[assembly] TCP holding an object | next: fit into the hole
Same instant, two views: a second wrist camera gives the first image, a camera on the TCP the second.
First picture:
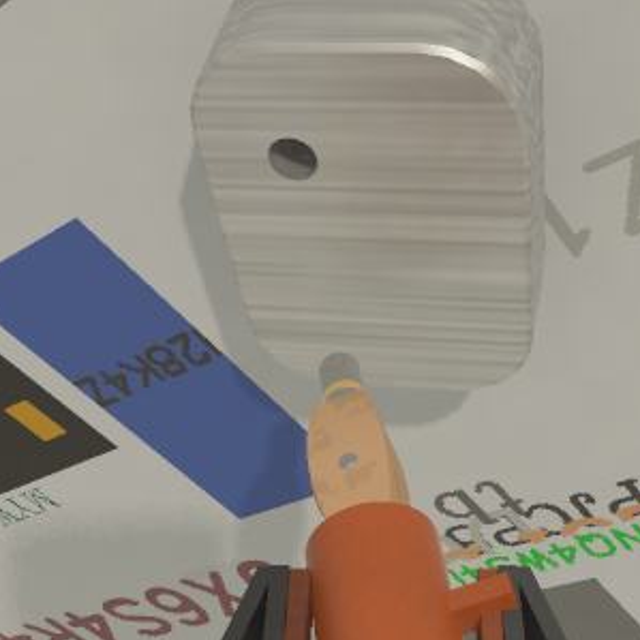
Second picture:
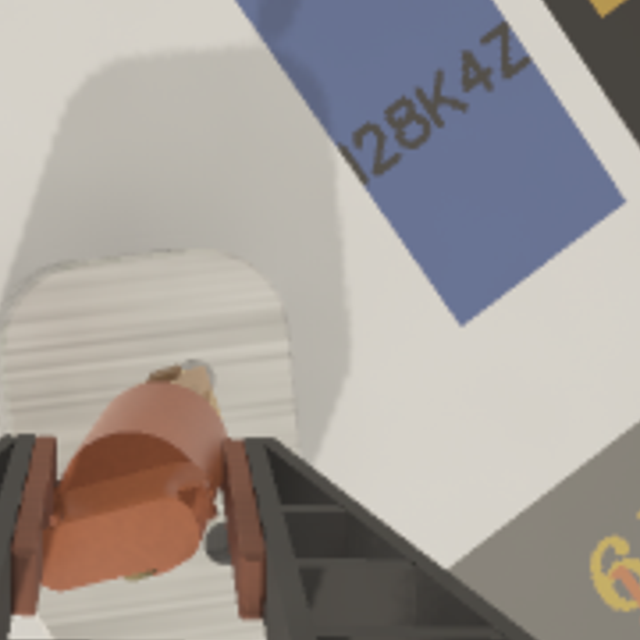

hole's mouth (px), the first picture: [292, 159]
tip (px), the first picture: [339, 367]
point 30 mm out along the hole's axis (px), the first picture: [226, 349]
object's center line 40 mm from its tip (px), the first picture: [383, 612]
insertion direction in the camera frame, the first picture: [0.17, -0.81, 0.56]
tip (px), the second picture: [195, 378]
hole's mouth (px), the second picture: [225, 543]
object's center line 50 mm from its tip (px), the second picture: [134, 502]
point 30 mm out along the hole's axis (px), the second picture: [285, 590]
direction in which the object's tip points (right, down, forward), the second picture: [0.19, -0.22, 0.96]
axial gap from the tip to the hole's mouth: 11 mm
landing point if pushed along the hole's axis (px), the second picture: [178, 372]
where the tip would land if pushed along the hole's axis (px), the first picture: [355, 308]
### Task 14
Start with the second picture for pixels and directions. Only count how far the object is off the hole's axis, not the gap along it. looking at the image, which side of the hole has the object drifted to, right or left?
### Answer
left
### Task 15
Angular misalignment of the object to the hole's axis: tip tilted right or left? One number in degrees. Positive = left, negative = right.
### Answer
-18
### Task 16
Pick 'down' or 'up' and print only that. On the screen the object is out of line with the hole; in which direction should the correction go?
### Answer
down
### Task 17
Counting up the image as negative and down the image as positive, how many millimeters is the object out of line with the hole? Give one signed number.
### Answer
-23 mm
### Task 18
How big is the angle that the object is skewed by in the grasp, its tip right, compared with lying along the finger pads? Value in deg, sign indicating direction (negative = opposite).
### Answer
8
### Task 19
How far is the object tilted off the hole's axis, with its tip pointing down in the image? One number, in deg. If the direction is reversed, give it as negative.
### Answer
-9
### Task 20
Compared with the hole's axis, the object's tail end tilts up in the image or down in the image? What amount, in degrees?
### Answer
down, 9°
